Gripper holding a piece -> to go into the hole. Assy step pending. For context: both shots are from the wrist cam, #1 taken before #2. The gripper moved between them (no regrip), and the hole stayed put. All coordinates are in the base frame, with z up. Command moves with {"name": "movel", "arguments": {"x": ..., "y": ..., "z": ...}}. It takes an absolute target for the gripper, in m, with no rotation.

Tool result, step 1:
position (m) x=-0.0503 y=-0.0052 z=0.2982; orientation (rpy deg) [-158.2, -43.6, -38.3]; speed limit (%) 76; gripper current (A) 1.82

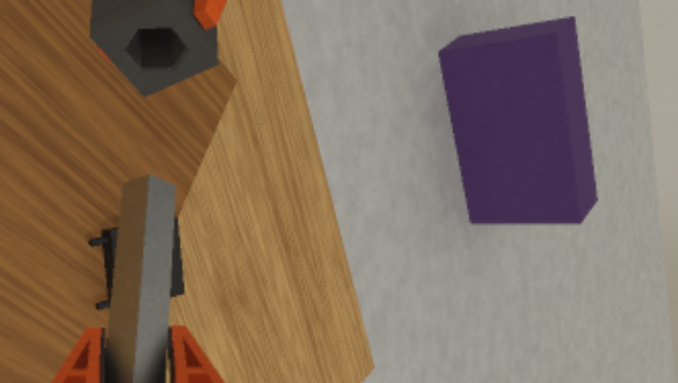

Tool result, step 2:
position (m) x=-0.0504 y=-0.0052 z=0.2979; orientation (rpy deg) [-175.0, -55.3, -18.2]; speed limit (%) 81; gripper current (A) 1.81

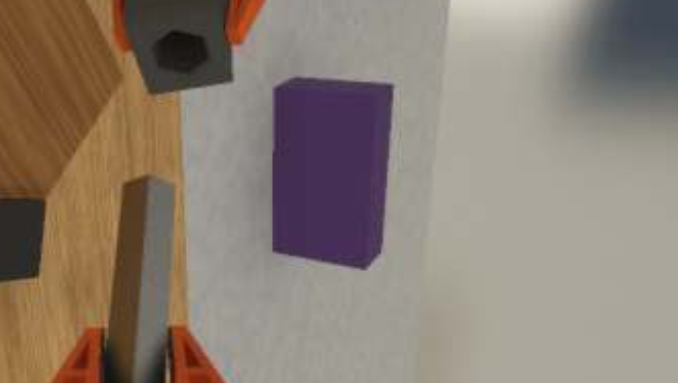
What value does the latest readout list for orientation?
[-175.0, -55.3, -18.2]
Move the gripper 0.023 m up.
{"name": "movel", "arguments": {"x": -0.0504, "y": -0.0052, "z": 0.3209}}
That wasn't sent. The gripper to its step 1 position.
{"name": "movel", "arguments": {"x": -0.0503, "y": -0.0052, "z": 0.2982}}
